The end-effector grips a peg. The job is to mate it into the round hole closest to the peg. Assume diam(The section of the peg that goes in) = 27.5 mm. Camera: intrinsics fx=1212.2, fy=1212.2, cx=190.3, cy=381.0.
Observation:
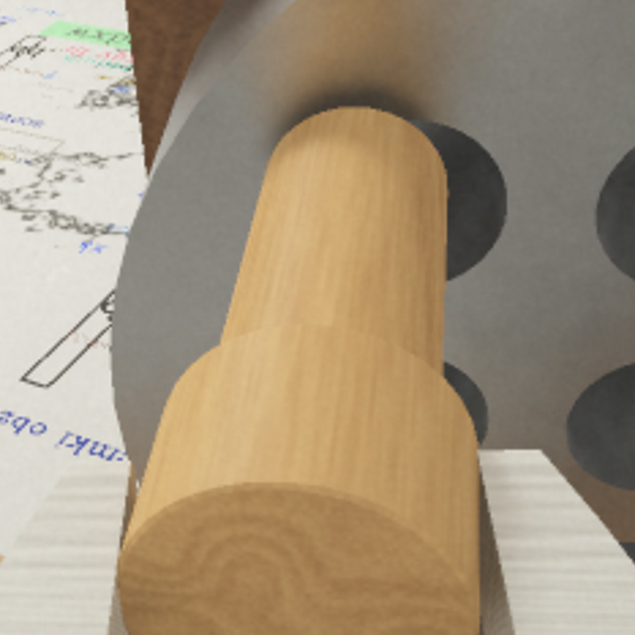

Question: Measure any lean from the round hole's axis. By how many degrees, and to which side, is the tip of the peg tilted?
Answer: 2° to the right
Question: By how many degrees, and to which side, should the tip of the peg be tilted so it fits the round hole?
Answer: 2° to the left
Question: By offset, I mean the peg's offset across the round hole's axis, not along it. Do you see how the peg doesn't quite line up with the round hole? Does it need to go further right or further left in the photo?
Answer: It needs to go further right.
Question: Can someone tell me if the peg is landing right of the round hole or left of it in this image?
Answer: It's landing left of it.
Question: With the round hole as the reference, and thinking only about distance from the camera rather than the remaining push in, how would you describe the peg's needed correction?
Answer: Further from the camera
